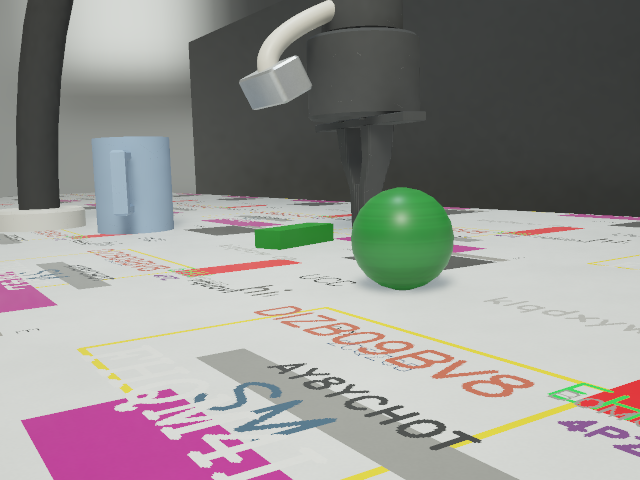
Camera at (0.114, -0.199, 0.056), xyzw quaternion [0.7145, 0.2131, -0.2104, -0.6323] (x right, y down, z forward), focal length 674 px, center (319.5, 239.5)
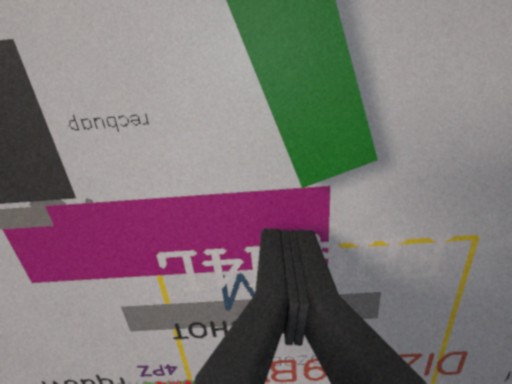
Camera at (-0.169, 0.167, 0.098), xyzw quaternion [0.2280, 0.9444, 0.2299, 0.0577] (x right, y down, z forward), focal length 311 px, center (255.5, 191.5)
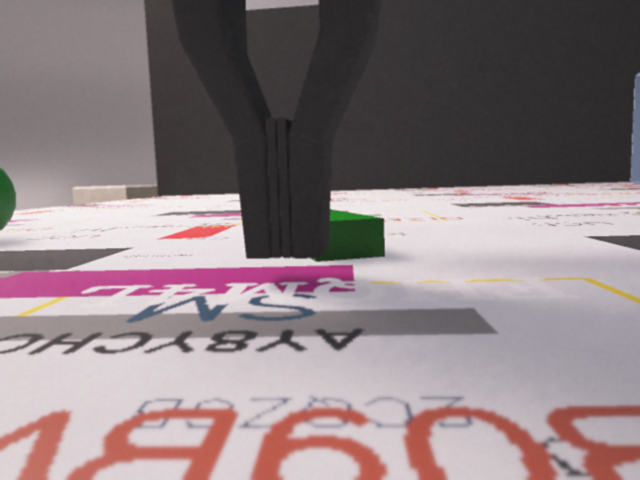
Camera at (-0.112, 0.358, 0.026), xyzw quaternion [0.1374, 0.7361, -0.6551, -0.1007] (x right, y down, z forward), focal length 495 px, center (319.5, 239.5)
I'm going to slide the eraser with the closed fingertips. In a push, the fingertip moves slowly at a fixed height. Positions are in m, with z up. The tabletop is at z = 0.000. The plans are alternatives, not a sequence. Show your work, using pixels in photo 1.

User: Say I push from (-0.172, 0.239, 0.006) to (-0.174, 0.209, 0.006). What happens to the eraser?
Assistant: Center of mass: (295, 235)
Path: (342, 228) to (318, 232)
The line of the push goes through the center of mass.
That leaves almost no lever to turn it.
Answer: It slides along with almost no turn.

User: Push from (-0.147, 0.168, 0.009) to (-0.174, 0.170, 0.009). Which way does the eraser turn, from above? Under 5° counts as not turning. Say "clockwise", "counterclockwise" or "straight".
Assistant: Center of mass: (295, 235)
Path: (316, 235) to (285, 233)
Looking along the push, its line passes 0.013 m left of the center of mass.
Pushing on the left turns it clockwise.
Answer: clockwise

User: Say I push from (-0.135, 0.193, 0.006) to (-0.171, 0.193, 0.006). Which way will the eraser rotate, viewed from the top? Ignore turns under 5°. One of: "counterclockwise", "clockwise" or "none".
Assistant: Center of mass: (295, 235)
Path: (350, 236) to (309, 234)
Looking along the push, its line passes 0.011 m right of the center of mass.
Pushing on the right turns it counterclockwise.
Answer: counterclockwise

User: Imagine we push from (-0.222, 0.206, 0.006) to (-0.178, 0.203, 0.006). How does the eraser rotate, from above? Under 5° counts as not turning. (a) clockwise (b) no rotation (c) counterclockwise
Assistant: Center of mass: (295, 235)
Path: (265, 230) to (309, 233)
Looking along the push, its line passes 0.020 m left of the center of mass.
Pushing on the left turns it clockwise.
Answer: a

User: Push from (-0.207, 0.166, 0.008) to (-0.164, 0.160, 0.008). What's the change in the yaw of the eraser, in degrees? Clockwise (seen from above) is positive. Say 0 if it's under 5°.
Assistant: Center of mass: (295, 235)
Path: (246, 234) to (288, 237)
Looking along the push, its line passes 0.021 m right of the center of mass.
Pushing on the right turns it counterclockwise.
Answer: -50
